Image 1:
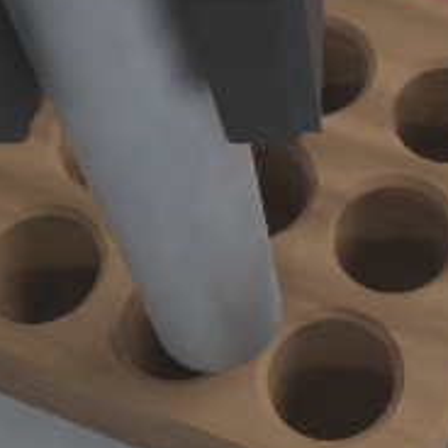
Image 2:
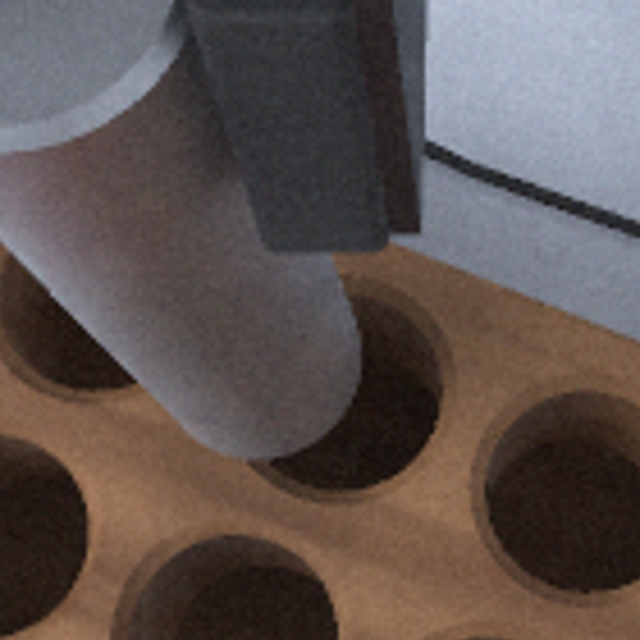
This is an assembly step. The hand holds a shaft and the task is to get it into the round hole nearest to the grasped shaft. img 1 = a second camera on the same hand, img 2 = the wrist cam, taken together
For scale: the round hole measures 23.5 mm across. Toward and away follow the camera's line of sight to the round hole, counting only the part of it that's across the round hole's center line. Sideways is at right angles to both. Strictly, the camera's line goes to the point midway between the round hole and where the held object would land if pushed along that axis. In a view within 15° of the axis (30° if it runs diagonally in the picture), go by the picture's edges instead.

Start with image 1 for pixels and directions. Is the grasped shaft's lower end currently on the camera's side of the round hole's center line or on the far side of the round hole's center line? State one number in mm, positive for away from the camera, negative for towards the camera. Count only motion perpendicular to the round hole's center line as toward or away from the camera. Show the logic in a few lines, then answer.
Image 1: leading end at (219, 314), round hole at (179, 318)
Image 2: leading end at (261, 360), round hole at (340, 388)
Let g be the gap along the axis, d the offset away from image 1's camera, and s the offset to the right in image 1
s ≈ 6.8 mm
In image 1 it looks -2.5 mm out along the axis: 0.43 g + 0.9 d - 0.03 s = -2.5
In image 2 it looks 5.8 mm out along the axis: 0.21 g - 0.97 d - 0.12 s = 5.8
Solving: g = 6.1 mm, d = -5.5 mm
Answer: -5.5
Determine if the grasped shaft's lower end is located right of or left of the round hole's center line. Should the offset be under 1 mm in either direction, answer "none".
right
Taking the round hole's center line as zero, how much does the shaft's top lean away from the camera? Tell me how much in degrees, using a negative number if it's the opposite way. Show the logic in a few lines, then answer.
Leading end at (219, 314)
50 mm back along its center line: (174, 178)
If it were straight, that would be at (164, 178)
The difference has a component of 4.2 px towards the camera
At about 5.96 px/mm, that's 4.2 / 5.96 = 0.7 mm
Its top leans asin(0.7 / 50) = 1° that way, so its leading end points away from the camera
Answer: -1
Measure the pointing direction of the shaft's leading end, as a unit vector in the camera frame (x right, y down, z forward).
[0.00, 0.47, 0.88]
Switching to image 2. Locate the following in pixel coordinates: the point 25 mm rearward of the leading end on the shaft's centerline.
(226, 306)
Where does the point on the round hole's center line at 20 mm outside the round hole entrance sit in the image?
(327, 350)
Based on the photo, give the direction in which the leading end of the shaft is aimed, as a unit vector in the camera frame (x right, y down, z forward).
[0.00, 0.22, 0.98]
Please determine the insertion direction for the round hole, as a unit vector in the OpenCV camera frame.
[-0.03, 0.21, 0.98]
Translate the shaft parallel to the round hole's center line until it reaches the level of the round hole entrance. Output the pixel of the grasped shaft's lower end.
(266, 371)
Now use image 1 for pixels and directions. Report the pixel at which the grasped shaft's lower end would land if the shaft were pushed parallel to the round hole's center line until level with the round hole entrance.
(224, 327)
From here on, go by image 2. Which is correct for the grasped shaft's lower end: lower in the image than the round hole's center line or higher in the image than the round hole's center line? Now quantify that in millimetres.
1.9 mm higher
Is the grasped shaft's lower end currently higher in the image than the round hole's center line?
yes
